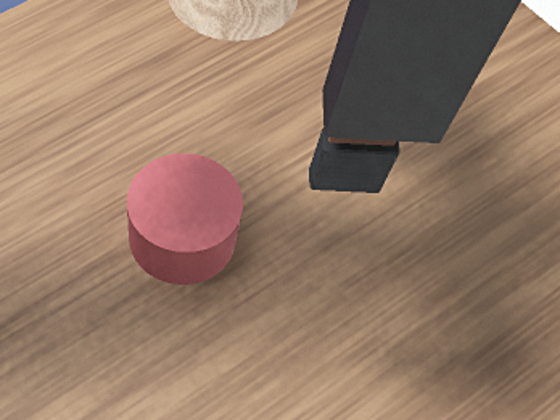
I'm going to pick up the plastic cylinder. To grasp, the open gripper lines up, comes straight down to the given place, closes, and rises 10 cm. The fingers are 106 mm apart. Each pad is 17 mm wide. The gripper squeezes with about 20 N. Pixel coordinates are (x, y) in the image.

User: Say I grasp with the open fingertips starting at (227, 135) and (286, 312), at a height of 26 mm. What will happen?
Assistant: A finger catches its edge, and pushes it aside.
